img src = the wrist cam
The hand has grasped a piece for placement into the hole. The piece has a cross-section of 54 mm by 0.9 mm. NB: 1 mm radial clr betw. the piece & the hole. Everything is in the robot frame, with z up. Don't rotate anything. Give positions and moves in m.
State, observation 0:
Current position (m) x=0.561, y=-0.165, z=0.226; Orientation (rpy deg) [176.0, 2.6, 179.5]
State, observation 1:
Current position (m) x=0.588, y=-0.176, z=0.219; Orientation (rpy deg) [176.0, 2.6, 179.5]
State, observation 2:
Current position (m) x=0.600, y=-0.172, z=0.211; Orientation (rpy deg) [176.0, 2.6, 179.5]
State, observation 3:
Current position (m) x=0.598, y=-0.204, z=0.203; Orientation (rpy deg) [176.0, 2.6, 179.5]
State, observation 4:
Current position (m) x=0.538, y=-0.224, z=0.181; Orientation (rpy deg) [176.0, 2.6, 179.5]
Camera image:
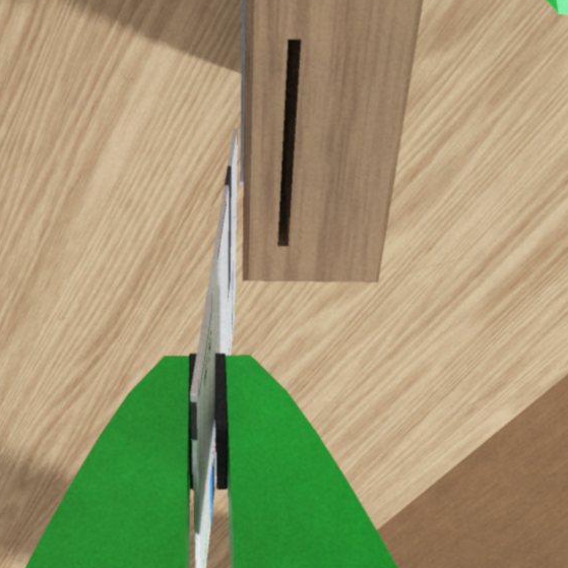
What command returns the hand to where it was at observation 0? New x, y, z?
x=0.561, y=-0.165, z=0.226
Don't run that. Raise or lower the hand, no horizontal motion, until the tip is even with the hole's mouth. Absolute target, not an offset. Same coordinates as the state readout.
x=0.538, y=-0.224, z=0.173
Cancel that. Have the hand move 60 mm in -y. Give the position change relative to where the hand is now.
x=0.000, y=-0.060, z=0.000
